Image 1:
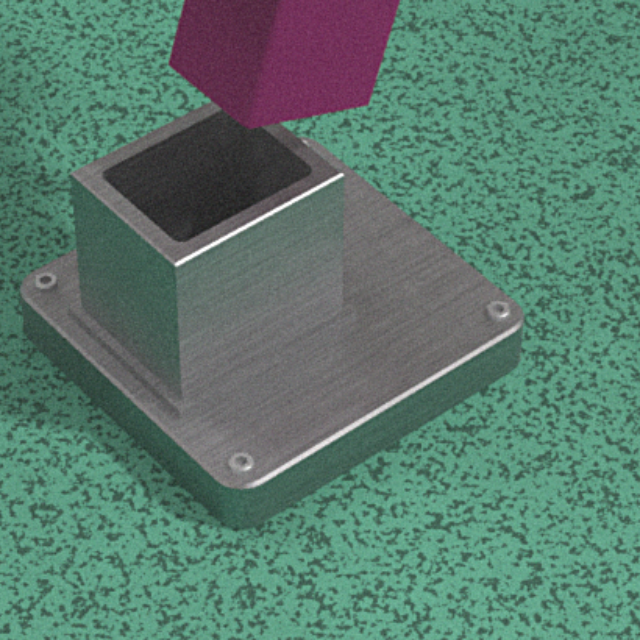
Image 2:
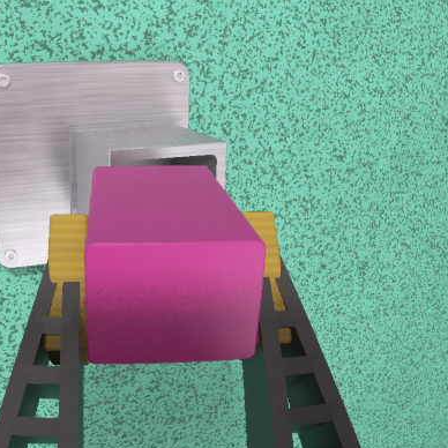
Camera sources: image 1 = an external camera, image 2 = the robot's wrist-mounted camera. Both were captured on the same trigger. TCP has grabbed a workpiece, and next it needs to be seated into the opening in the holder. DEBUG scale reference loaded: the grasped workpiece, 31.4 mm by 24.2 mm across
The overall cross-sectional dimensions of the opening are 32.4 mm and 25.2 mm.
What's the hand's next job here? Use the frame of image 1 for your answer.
Tilt the workpiece's rear end 15° left and 12° toward the camera, pivoting on its leading end. Move the workpiece 11.9 mm left and 6.2 mm toward the camera. Then slide it straight in.
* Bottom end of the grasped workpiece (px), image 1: (269, 85)
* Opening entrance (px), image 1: (207, 172)
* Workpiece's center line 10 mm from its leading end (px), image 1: (282, 37)
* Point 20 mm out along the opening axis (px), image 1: (204, 89)
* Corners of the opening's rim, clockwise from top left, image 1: (97, 173), (233, 103), (316, 171), (179, 245)
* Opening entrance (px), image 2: (170, 197)
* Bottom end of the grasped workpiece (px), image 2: (150, 208)
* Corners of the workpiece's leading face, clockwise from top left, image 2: (92, 166), (208, 165), (205, 248), (94, 250)
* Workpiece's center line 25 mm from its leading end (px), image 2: (158, 240)
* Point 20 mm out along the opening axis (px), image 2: (200, 215)
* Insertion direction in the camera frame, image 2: [-0.33, -0.20, 0.92]
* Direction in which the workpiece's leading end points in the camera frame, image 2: [-0.01, -0.21, 0.98]
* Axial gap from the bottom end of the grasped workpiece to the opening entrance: 15.8 mm
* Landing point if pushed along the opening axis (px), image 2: (130, 194)
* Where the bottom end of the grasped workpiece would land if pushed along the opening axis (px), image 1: (269, 149)
